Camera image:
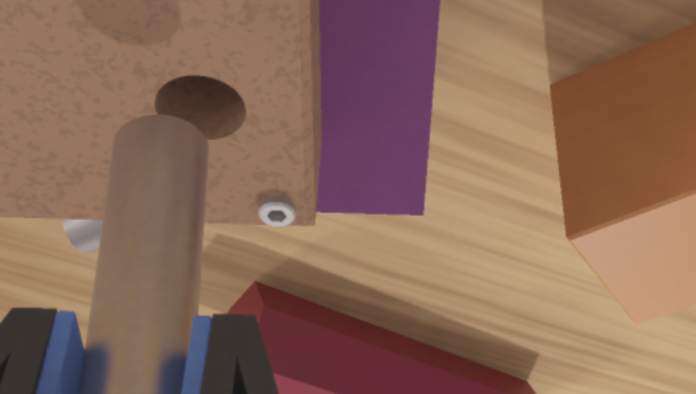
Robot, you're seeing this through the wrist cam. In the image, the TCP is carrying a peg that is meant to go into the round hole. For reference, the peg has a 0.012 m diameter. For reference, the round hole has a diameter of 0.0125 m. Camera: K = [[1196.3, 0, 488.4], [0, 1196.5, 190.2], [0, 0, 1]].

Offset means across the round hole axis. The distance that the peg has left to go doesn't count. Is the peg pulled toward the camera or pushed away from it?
pulled
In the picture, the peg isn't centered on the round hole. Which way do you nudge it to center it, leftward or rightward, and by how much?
Rightward, 4.0 mm
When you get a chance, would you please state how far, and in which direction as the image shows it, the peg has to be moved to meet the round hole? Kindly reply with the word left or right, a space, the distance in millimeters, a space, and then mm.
right 4.0 mm
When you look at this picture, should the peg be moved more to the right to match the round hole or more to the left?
right
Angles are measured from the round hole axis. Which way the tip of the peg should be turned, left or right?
It should be turned to the right.
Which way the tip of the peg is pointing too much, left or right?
It points too much to the left.
